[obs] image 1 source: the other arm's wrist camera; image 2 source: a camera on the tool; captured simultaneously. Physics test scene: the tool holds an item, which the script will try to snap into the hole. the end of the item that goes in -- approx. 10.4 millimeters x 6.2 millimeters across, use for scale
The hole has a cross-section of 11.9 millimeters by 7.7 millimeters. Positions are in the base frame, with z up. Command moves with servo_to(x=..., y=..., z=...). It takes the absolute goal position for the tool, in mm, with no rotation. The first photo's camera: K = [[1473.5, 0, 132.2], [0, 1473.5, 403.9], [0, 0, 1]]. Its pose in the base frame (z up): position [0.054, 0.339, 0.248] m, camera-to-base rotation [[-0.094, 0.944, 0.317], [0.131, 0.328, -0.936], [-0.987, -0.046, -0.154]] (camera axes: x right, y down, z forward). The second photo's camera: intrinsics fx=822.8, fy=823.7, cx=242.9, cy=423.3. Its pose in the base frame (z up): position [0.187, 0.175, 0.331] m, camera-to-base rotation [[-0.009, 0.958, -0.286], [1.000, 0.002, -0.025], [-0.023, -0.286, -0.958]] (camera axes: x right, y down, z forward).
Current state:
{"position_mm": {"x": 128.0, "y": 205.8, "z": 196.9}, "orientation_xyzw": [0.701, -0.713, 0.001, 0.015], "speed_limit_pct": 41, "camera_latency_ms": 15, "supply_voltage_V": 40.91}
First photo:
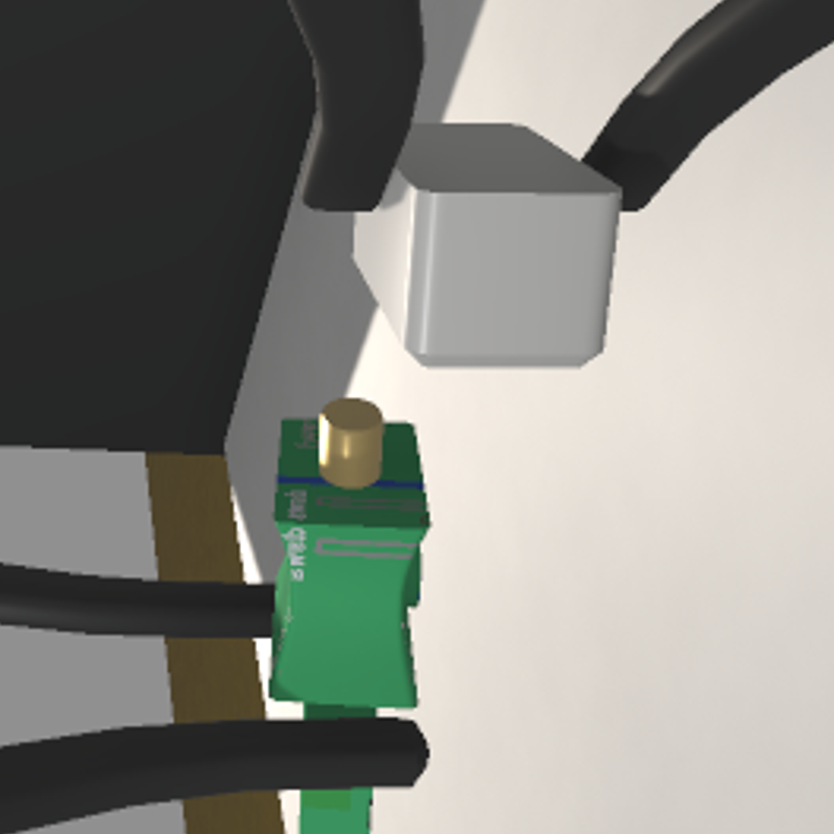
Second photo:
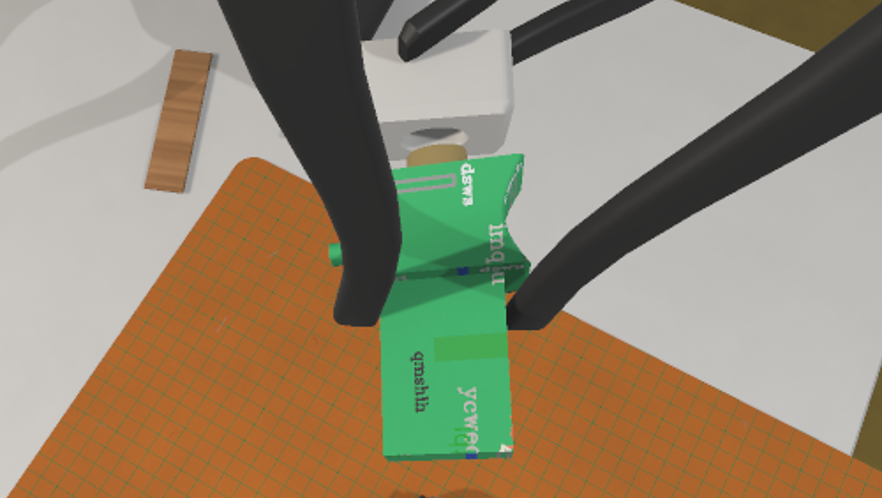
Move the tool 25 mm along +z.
servo_to(x=128.0, y=205.8, z=221.9)
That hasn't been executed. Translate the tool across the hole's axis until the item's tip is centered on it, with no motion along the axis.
servo_to(x=127.0, y=207.9, z=185.6)
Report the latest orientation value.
[0.701, -0.713, 0.001, 0.015]
